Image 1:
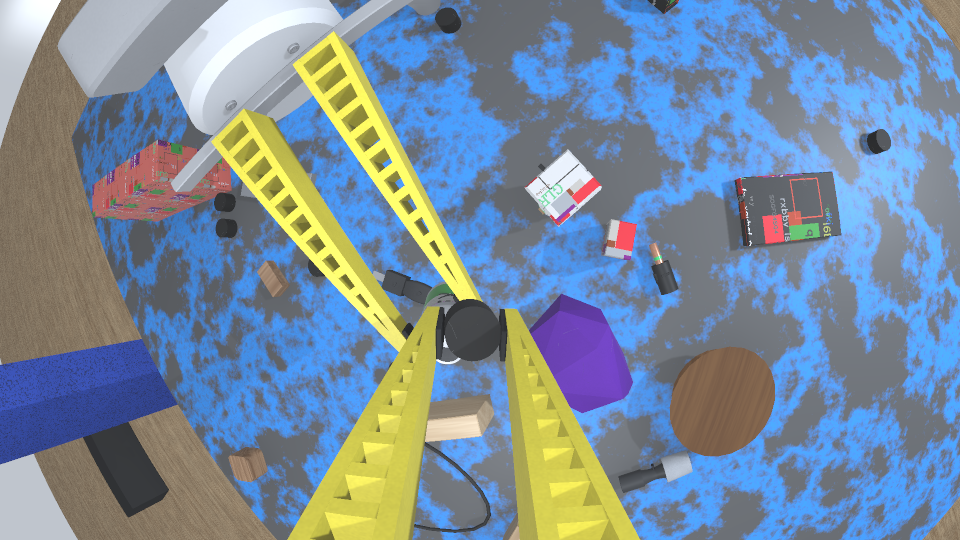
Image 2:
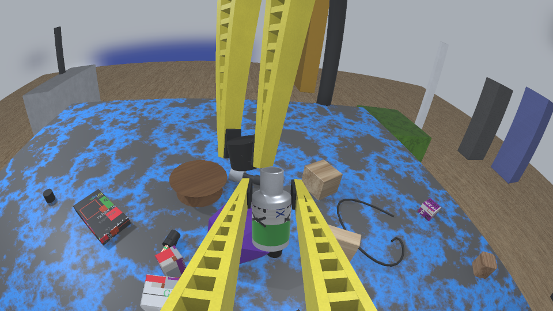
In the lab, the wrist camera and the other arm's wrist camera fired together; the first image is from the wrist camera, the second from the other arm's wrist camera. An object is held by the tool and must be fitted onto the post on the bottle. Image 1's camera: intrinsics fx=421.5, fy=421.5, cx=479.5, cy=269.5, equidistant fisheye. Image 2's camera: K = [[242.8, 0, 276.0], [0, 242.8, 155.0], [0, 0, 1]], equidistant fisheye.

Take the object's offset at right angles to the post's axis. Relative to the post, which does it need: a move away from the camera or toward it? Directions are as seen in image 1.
away
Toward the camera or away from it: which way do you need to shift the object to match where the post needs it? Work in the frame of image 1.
Away
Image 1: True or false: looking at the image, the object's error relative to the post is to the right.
True
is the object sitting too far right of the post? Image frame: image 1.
yes
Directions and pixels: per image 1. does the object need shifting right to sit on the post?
no
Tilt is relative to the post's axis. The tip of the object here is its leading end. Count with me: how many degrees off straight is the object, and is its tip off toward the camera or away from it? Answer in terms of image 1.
9.6 degrees, away from the camera.
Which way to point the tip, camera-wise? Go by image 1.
Toward the camera.
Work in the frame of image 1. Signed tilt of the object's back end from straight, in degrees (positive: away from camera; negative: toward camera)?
-9.6°
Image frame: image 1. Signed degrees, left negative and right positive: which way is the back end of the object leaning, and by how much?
+3.4°
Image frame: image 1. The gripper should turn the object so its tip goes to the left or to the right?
So the tip goes to the right.
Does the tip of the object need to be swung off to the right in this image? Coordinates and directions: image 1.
Yes.
